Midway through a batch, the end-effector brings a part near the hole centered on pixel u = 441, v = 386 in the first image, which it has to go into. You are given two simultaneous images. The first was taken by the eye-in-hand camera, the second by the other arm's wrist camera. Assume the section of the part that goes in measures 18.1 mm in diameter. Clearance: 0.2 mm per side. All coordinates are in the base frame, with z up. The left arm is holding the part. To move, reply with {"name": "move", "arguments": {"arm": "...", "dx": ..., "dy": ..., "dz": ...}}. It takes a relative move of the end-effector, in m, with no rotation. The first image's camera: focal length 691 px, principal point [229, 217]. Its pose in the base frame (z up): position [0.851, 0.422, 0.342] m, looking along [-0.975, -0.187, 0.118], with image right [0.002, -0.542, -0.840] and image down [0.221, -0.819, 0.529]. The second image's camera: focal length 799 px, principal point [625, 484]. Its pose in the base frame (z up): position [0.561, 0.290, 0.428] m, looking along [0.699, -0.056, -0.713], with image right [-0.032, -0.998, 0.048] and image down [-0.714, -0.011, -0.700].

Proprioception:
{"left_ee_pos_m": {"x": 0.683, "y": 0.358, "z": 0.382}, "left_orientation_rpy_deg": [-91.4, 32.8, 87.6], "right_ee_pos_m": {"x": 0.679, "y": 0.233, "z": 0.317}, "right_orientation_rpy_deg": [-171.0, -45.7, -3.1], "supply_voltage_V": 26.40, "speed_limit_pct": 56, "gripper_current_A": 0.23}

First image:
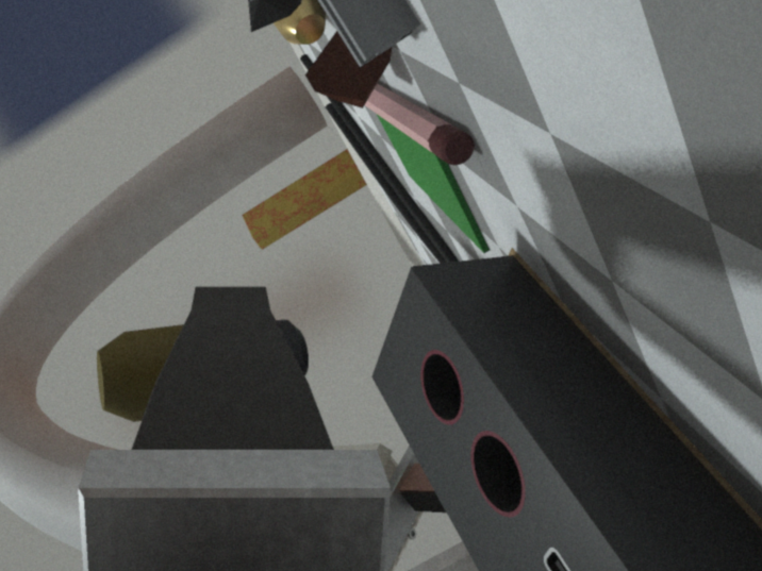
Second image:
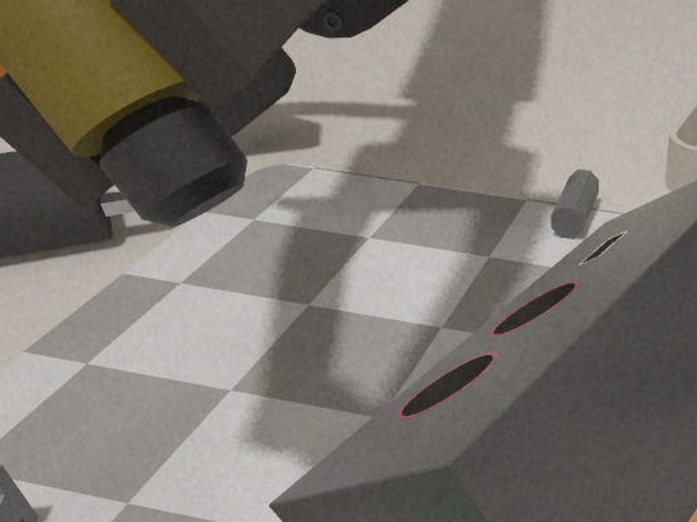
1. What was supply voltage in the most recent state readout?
26.40 V
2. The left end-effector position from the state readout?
{"x": 0.683, "y": 0.358, "z": 0.382}
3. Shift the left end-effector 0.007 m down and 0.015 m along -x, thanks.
{"name": "move", "arguments": {"arm": "left", "dx": -0.015, "dy": 0.000, "dz": -0.007}}
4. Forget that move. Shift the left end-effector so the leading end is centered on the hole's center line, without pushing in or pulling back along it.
{"name": "move", "arguments": {"arm": "left", "dx": 0.003, "dy": -0.013, "dz": 0.007}}
